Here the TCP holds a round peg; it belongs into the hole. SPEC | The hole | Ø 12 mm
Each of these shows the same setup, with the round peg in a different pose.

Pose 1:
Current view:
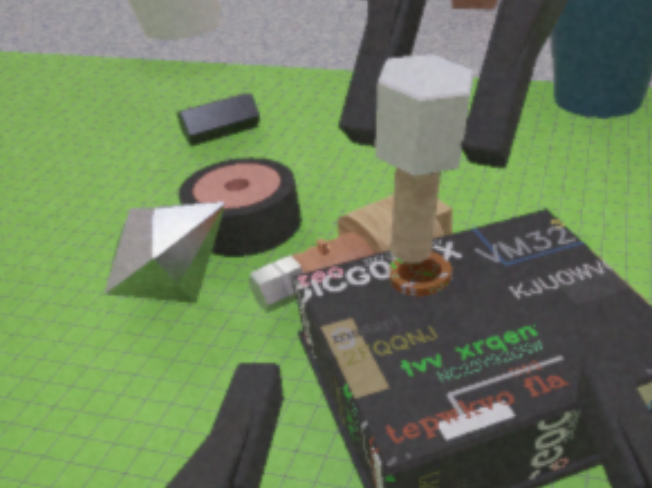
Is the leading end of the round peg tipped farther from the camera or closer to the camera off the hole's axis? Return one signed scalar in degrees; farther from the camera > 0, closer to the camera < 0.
3
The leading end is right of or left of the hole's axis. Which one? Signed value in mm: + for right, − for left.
-2
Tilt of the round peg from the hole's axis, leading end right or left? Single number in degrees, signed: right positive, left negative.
-6
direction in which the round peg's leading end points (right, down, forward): [-0.07, 0.66, 0.74]
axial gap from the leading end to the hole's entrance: 8 mm

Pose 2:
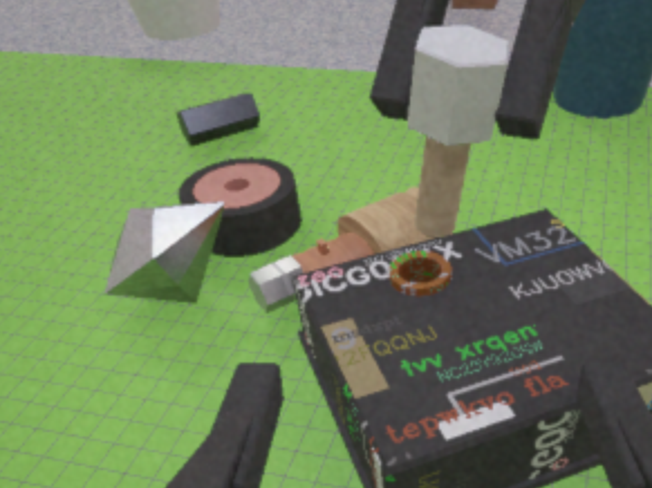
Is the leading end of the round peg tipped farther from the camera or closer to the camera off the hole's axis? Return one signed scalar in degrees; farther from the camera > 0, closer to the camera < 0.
3
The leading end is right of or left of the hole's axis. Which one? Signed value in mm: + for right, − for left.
4
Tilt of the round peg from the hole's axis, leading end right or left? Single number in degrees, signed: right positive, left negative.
-8
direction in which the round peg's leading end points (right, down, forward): [-0.10, 0.66, 0.74]
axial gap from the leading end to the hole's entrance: 12 mm

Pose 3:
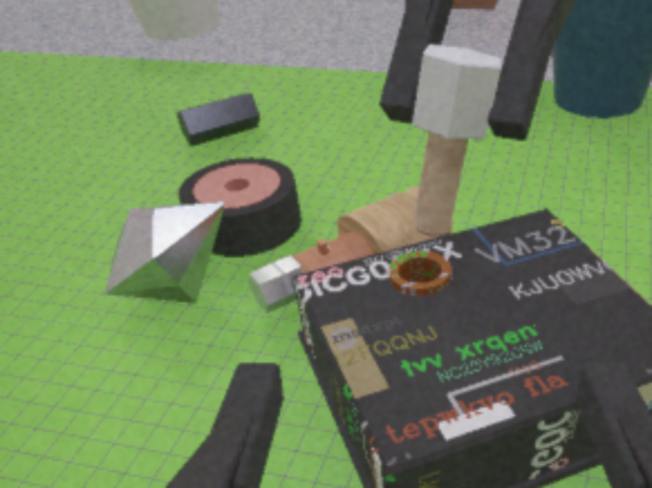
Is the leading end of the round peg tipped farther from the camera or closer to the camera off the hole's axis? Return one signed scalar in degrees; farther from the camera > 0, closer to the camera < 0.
-10
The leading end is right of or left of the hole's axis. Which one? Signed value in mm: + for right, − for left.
3
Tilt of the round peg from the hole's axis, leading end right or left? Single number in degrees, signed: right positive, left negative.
-11
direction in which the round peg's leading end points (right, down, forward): [-0.15, 0.80, 0.58]
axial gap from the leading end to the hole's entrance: 3 mm
